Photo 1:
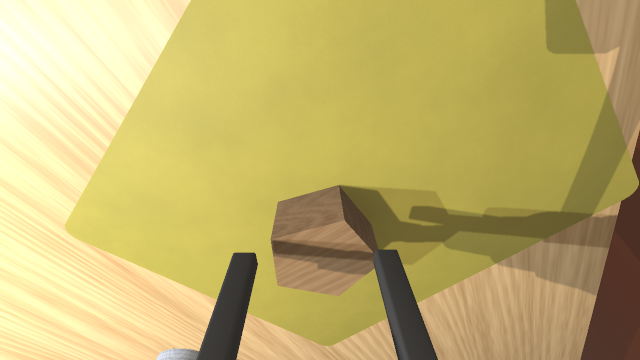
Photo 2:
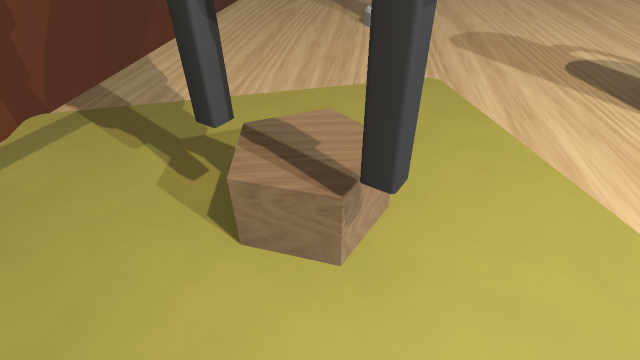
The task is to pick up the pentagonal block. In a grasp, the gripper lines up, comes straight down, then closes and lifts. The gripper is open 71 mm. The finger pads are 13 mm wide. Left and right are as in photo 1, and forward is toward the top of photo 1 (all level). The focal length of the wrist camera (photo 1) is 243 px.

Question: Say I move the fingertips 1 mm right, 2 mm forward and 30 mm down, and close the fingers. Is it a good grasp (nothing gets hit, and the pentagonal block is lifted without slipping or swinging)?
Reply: Yes

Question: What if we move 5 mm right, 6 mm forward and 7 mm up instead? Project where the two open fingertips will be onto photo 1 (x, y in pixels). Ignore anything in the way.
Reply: (262, 261) and (386, 258)
